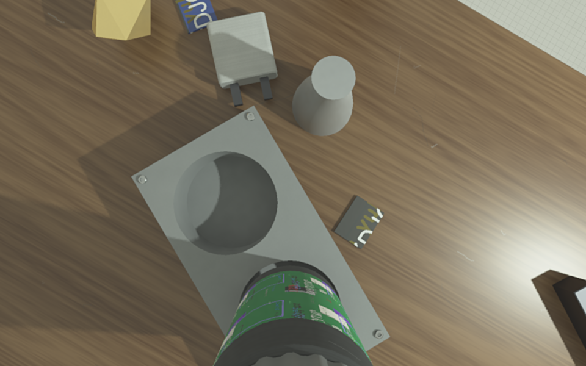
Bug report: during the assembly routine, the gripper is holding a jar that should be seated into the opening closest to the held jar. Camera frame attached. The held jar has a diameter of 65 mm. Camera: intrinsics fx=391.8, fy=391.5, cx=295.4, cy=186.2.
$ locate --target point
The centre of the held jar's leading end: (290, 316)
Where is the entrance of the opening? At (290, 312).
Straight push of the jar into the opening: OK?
Yes. It's lined up and straight, so push it straight in.

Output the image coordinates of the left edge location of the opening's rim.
(238, 314)

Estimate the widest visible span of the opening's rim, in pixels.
104

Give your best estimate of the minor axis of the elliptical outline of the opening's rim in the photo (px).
103

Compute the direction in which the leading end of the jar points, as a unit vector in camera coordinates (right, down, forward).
[-0.03, 0.02, 1.00]

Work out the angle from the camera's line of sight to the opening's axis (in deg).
17

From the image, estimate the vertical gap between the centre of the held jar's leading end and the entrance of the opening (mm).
8

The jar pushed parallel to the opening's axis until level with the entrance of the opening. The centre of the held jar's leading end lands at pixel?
(290, 312)
